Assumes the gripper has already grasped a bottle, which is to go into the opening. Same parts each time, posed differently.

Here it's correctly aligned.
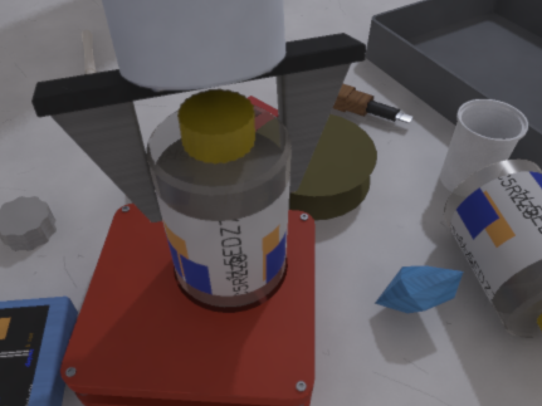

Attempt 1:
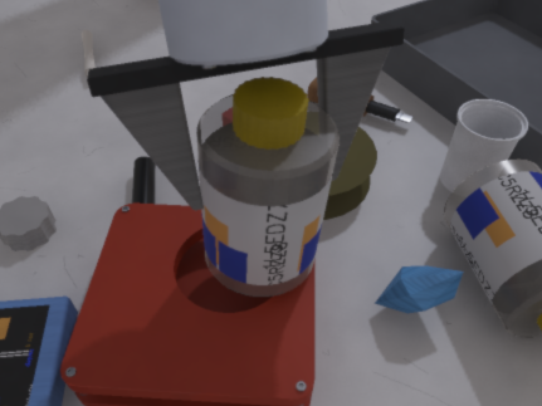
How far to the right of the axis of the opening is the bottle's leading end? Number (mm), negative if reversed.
+14
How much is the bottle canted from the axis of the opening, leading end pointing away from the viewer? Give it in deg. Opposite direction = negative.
-0.9
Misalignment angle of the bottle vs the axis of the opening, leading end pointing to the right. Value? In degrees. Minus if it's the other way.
-3.2
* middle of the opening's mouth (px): [230, 263]
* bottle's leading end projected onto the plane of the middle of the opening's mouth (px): [259, 257]

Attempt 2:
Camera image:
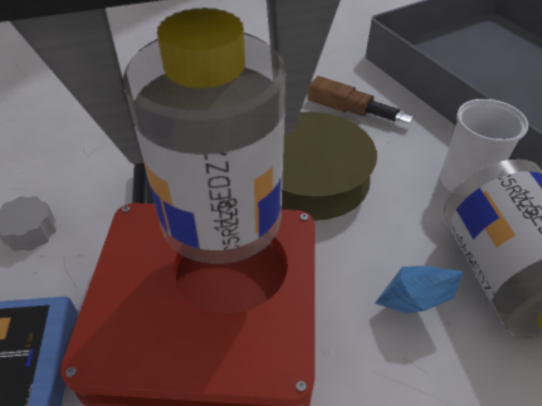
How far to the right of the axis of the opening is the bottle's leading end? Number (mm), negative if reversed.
-2
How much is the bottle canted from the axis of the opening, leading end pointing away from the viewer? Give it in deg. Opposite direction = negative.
0.0
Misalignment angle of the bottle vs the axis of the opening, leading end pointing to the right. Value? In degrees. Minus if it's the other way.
0.0
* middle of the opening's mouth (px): [230, 263]
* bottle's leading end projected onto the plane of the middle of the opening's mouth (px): [225, 257]

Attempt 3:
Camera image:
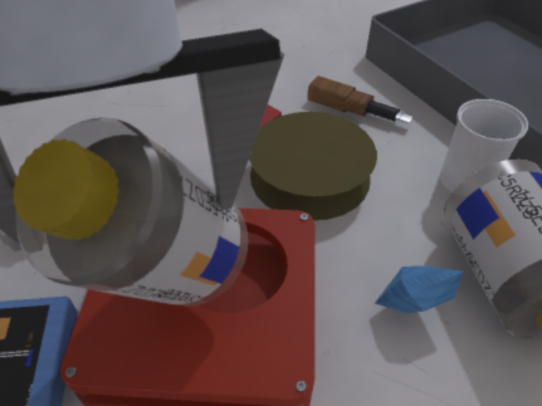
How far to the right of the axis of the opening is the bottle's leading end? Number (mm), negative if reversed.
-16
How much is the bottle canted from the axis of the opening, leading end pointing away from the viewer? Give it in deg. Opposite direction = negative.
+23.2
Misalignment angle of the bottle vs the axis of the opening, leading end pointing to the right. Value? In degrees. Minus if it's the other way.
+22.5
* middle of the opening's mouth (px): [230, 263]
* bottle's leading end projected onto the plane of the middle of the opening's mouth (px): [199, 274]

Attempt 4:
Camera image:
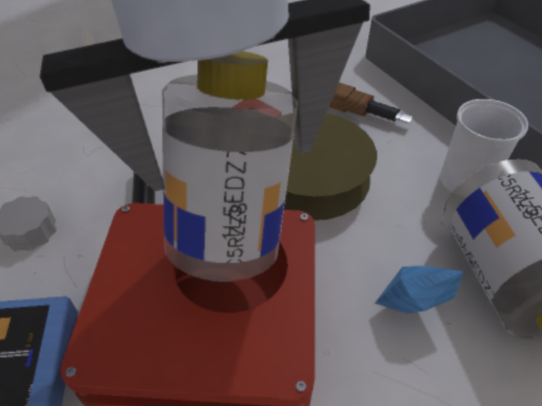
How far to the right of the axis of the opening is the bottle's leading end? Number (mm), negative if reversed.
-4
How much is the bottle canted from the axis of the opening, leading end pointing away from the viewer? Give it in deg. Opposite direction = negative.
-18.0
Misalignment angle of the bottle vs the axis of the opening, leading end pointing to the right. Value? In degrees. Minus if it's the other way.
-8.3
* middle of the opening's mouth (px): [230, 263]
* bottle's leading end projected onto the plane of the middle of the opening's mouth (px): [222, 262]

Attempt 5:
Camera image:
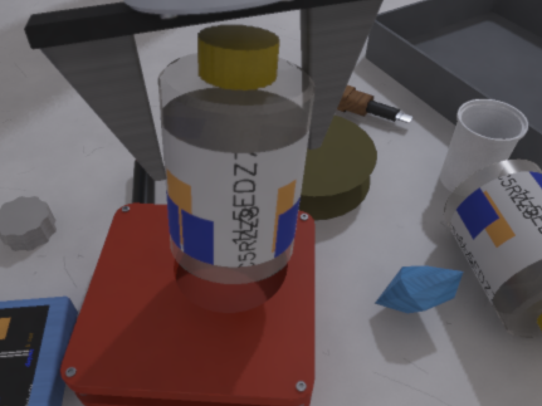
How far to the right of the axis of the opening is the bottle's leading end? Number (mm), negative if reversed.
+1
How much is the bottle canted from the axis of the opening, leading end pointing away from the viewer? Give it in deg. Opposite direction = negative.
-10.7
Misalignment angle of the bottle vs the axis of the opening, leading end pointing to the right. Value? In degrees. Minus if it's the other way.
-5.3
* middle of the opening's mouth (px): [230, 263]
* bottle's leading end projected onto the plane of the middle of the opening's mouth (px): [235, 277]
